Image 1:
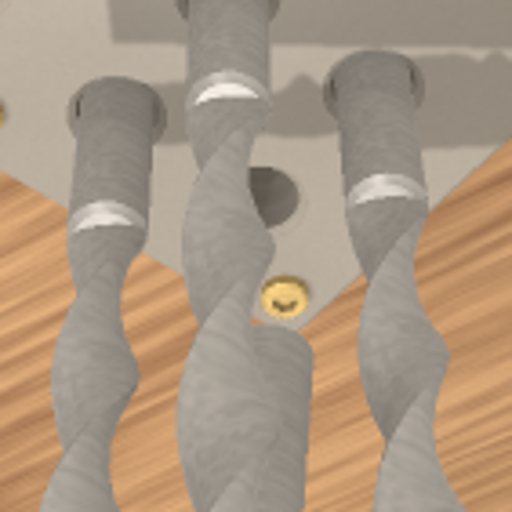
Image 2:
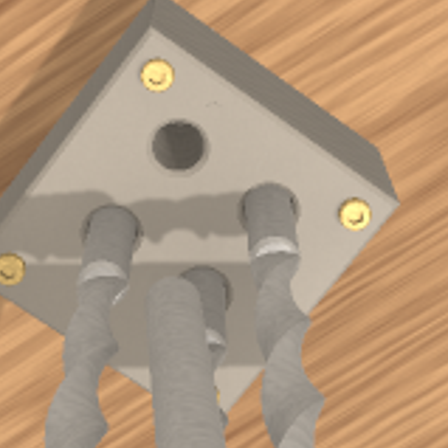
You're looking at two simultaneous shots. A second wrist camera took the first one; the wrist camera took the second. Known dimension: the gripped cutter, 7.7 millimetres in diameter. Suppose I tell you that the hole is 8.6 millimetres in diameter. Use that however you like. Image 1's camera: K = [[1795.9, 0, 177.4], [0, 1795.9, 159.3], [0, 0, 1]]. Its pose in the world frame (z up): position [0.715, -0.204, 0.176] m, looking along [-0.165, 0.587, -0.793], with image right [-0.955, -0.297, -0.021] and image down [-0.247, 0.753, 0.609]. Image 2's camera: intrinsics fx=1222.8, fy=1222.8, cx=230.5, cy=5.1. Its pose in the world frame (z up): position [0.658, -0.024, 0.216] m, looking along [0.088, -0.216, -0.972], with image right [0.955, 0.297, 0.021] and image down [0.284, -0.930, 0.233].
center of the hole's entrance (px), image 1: [259, 203]
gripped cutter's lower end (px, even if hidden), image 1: [270, 350]
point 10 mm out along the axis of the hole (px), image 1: [260, 265]
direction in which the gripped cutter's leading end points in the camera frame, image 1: [0.11, -0.61, 0.79]
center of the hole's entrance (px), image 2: [178, 148]
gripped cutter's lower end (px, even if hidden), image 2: [172, 299]
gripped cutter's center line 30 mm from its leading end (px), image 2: [187, 421]
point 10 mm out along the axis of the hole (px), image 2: [176, 170]
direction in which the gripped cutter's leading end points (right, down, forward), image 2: [-0.11, -0.23, 0.97]
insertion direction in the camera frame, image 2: [-0.02, -0.23, 0.97]
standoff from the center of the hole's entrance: 33.1 mm
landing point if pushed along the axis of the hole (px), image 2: [177, 206]
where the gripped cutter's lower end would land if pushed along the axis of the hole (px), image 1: [264, 126]
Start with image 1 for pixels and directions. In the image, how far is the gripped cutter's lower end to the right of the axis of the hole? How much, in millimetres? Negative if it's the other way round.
0.7
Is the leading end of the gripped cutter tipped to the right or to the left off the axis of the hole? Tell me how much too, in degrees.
right, 5°
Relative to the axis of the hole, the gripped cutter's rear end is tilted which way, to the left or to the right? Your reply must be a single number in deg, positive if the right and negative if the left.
-5
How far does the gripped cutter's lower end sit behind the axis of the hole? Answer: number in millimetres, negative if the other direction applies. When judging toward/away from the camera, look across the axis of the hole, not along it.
-10.1
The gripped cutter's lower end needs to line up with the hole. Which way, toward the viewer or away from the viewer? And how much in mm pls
away, 10.1 mm
